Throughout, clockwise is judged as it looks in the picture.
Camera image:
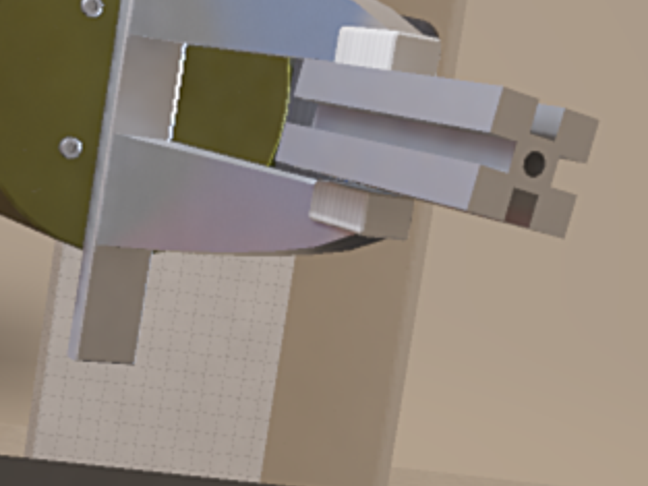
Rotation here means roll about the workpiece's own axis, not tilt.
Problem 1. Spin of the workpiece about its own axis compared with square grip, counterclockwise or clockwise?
clockwise

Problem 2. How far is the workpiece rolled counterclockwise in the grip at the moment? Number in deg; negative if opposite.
-8
